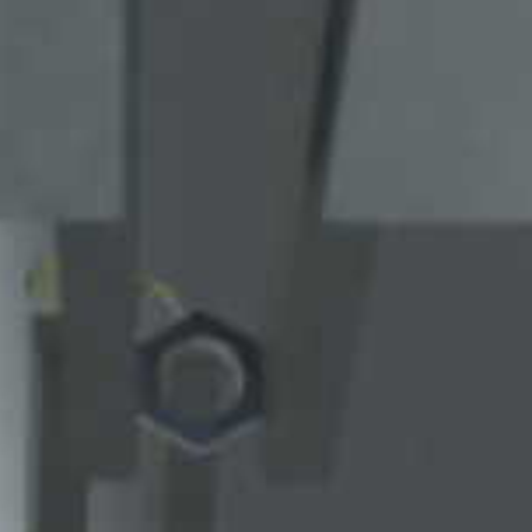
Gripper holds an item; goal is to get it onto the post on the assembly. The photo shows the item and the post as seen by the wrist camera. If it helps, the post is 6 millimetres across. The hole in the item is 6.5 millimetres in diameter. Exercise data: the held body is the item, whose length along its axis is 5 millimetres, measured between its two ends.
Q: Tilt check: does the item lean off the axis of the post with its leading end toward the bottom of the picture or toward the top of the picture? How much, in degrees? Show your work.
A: Leading end at (198, 387)
10 mm back along its center line: (203, 370)
If it were straight, that would be at (219, 399)
The difference has a component of 28.1 px toward the top of the picture
At about 13.18 px/mm, that's 28.1 / 13.18 = 2.1 mm
Its tail end leans asin(2.1 / 10) = 12° that way, so its leading end points toward the bottom of the picture
So: 12 degrees down
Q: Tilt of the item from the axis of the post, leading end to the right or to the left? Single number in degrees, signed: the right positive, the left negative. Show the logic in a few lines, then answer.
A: Leading end at (198, 387)
10 mm back along its center line: (203, 370)
If it were straight, that would be at (219, 399)
The difference has a component of 15.6 px to the left
At about 13.07 px/mm, that's 15.6 / 13.07 = 1.2 mm
Its tail end leans asin(1.2 / 10) = 7° that way, so its leading end points to the right
So: 7
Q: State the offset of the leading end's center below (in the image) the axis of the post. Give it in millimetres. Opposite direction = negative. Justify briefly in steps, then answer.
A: Leading end at (198, 387), post at (154, 325)
Gap along the axis ≈ 25.9 mm
Pushed straight on, it lands at (154, 362)
Its miss has a component of 37.6 px toward the bottom of the picture
Scale that way ≈ 10.74 px/mm
Offset = 37.6 / 10.74 = 3.5 mm
So: 3.5
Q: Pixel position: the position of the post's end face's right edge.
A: (185, 325)
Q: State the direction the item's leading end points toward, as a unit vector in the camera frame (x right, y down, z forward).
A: [0.01, 0.14, 0.99]
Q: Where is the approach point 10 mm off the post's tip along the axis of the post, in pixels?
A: (170, 331)
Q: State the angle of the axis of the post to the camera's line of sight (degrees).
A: 9
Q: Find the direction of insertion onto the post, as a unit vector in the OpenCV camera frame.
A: [-0.11, -0.08, 0.99]
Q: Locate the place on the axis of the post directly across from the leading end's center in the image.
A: (198, 343)
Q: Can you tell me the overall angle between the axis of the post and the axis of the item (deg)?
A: 14
